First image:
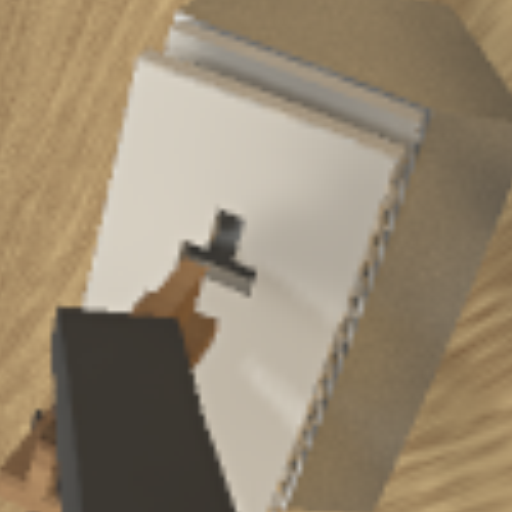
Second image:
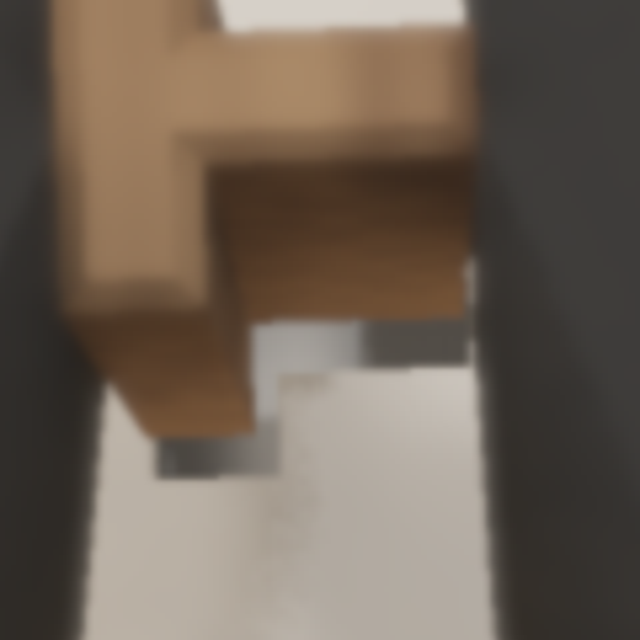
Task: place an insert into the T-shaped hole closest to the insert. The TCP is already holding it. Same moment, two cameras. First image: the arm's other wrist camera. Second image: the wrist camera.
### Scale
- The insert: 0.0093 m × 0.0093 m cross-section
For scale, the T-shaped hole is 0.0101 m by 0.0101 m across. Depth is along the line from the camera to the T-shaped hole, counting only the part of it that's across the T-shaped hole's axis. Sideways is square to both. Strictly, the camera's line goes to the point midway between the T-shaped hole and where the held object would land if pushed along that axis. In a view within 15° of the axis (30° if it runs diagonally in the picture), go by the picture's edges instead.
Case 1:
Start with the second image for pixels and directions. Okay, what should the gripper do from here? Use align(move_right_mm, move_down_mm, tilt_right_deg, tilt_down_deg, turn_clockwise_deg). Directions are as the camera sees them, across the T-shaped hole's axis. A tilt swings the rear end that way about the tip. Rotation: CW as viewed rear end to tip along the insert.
align(0.0, 0.0, 0, 0, 0)
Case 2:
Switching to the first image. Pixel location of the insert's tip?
(188, 292)
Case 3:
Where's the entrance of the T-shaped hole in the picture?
(222, 247)
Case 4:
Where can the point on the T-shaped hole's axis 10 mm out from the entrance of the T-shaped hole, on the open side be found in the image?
(192, 286)
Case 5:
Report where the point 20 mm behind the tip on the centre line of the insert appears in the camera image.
(118, 383)
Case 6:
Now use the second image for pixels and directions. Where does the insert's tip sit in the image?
(301, 275)
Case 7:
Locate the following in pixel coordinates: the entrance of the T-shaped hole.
(309, 313)
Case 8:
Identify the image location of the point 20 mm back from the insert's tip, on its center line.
(284, 191)
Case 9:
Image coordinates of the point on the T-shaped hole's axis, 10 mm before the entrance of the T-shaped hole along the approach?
(302, 280)
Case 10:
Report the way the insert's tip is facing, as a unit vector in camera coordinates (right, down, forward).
[0.03, 0.18, 0.98]
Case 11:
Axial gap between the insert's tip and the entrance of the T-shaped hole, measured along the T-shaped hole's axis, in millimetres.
12 mm
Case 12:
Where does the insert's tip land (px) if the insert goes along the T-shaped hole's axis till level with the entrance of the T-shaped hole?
(309, 314)
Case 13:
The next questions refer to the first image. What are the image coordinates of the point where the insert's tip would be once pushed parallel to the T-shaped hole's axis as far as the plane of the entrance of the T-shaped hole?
(222, 247)
